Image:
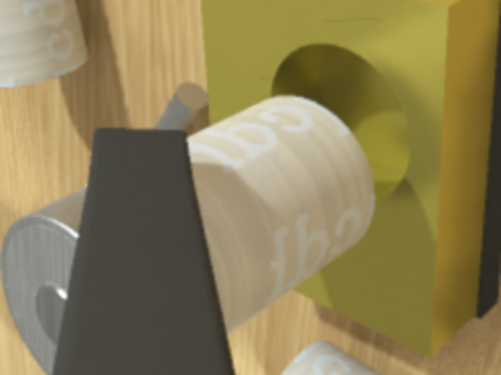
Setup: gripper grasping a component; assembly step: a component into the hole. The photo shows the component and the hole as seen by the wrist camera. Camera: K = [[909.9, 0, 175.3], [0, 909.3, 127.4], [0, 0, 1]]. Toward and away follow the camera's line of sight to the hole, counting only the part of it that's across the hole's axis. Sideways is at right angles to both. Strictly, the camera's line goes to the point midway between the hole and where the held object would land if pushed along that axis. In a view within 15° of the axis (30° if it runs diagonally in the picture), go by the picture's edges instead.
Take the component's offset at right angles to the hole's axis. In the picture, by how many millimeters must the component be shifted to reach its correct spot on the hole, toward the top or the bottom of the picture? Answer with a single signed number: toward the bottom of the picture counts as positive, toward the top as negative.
-5.1 mm

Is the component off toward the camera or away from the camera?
away from the camera

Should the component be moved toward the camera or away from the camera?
toward the camera

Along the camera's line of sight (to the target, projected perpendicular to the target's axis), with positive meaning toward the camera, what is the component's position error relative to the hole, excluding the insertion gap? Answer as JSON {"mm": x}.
{"mm": -3.3}

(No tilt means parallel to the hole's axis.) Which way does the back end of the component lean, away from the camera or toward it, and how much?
Toward the camera, 4 degrees.

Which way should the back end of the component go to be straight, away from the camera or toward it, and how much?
Away from the camera, 4 degrees.
